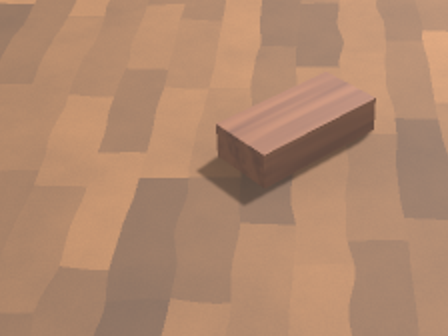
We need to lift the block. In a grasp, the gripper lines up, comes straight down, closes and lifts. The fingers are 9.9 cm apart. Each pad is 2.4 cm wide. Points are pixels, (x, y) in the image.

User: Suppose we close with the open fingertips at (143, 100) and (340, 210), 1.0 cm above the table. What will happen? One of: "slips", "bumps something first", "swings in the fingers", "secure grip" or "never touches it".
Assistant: secure grip
